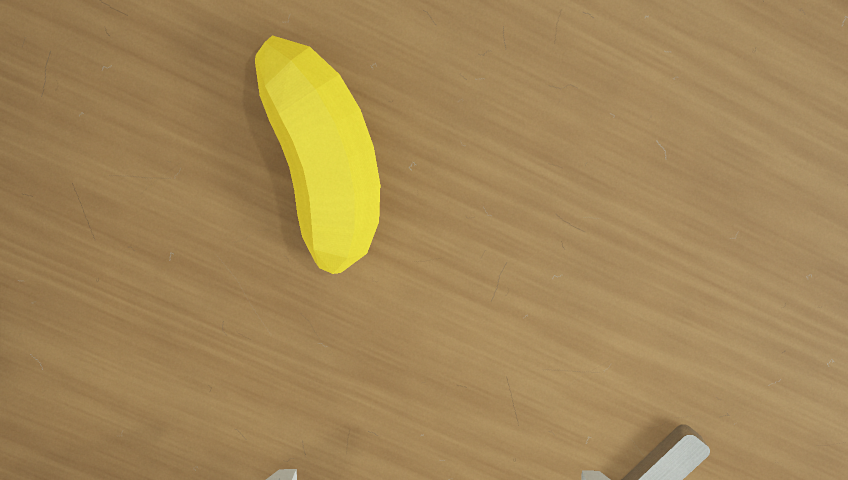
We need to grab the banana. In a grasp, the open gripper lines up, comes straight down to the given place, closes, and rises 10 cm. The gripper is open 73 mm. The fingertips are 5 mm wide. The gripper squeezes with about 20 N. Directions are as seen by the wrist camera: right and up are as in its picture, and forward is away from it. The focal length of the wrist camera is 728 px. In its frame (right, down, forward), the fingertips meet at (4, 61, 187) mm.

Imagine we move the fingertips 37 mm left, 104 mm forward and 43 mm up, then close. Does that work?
No
